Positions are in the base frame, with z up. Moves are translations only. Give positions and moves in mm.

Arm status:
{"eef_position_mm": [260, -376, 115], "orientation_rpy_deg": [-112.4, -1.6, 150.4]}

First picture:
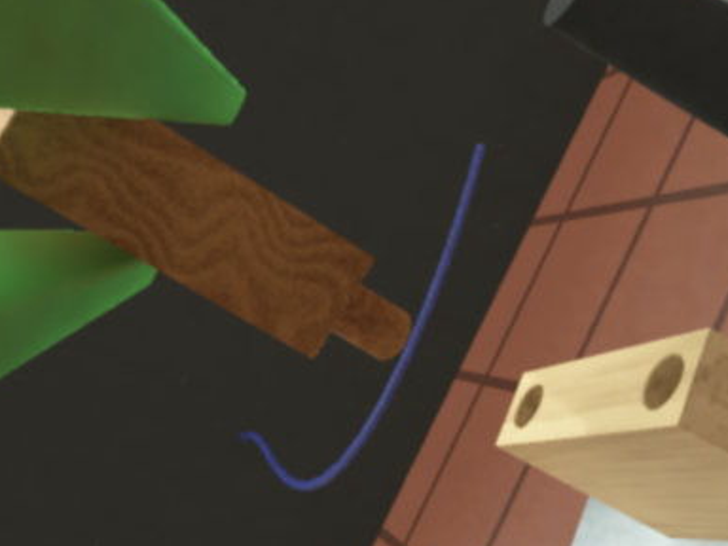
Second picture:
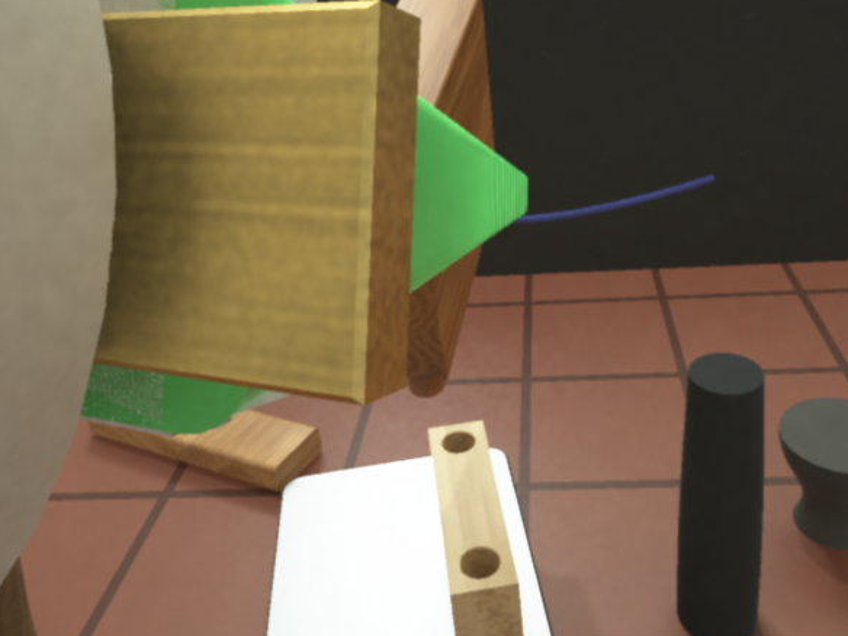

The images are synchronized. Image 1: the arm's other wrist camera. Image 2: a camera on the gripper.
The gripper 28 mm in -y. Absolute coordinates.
[260, -404, 115]
